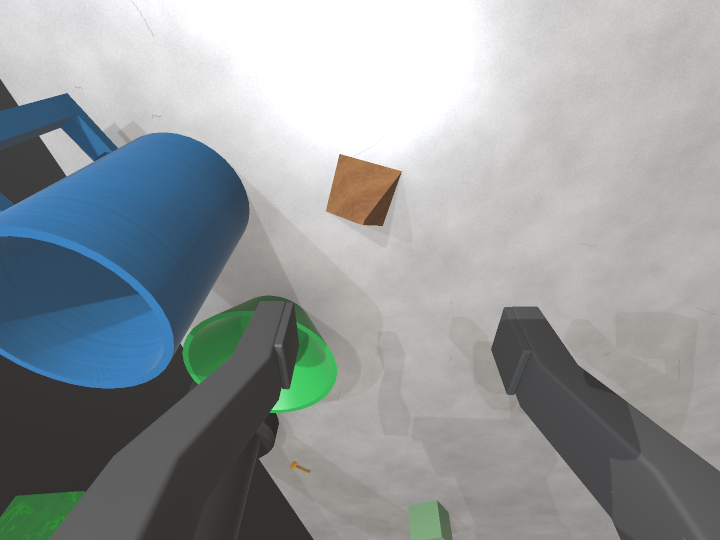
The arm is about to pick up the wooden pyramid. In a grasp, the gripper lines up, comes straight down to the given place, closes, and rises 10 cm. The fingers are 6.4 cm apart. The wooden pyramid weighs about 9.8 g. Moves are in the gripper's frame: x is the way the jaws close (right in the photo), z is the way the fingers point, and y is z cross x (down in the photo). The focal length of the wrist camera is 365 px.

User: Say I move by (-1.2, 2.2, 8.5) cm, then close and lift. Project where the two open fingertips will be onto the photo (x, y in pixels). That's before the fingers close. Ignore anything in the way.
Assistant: (304, 244) and (422, 246)

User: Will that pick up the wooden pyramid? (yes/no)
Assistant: no

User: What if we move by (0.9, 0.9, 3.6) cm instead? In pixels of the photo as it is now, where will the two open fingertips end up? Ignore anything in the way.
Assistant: (334, 280) and (488, 283)

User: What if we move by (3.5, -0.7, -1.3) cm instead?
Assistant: (410, 341) and (641, 347)

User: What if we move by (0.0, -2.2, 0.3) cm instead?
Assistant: (291, 260) and (510, 264)

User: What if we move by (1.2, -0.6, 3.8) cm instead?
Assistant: (340, 247) and (503, 250)

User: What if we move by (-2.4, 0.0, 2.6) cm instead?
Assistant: (245, 275) and (413, 278)

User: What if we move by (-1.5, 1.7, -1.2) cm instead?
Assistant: (248, 387) and (447, 392)

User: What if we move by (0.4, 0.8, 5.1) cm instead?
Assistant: (326, 256) and (469, 259)

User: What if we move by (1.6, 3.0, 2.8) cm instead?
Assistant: (351, 330) and (501, 333)
